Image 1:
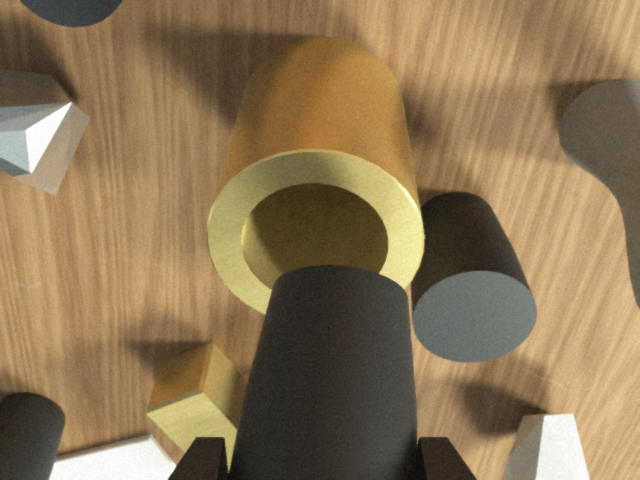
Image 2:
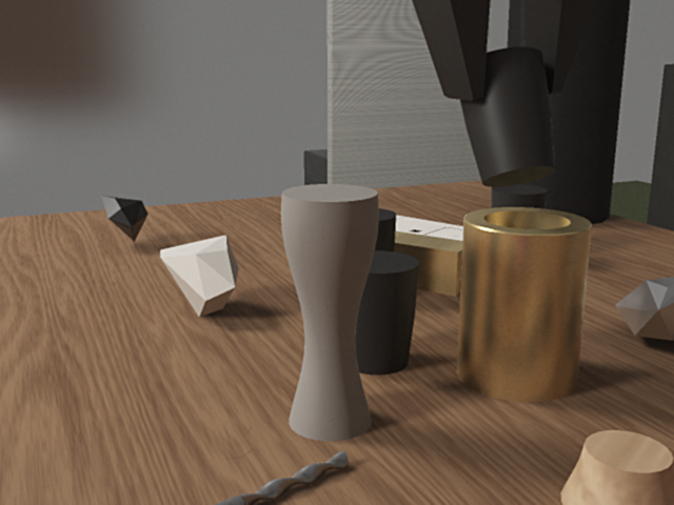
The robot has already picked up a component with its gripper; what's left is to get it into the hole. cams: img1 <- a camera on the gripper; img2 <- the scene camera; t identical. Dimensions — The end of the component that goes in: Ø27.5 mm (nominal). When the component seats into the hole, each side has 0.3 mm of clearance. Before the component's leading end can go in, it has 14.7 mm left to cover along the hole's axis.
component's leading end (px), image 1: [340, 296]
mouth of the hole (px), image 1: [314, 246]
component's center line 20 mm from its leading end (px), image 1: [329, 411]
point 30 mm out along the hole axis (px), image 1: [307, 360]
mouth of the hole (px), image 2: [526, 219]
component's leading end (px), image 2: [518, 177]
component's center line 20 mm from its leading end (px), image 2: [507, 118]
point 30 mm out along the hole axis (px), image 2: [532, 128]
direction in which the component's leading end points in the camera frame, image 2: [0.14, 0.98, -0.15]
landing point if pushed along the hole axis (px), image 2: [515, 221]
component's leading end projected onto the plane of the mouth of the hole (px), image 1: [340, 245]

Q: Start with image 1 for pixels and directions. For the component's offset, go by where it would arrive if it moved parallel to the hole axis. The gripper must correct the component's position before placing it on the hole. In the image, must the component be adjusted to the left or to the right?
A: To the left

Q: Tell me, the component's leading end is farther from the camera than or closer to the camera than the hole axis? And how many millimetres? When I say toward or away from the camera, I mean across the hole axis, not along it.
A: 0.3 mm closer

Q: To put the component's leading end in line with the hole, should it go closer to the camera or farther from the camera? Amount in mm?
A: 0.3 mm farther

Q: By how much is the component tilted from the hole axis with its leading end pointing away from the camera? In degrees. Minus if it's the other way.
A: -25.1

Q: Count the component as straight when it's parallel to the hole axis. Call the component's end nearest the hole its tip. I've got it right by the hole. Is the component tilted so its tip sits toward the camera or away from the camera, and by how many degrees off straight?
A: Tip toward the camera, 25.1°

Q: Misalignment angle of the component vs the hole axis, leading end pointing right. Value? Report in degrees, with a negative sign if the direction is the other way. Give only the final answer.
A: 3.5

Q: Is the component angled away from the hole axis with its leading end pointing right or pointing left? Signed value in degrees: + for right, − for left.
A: 3.5

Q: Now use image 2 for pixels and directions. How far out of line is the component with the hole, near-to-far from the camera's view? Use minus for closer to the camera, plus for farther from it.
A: -3.5 mm

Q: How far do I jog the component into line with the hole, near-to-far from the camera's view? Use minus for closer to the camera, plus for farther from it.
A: +3.5 mm
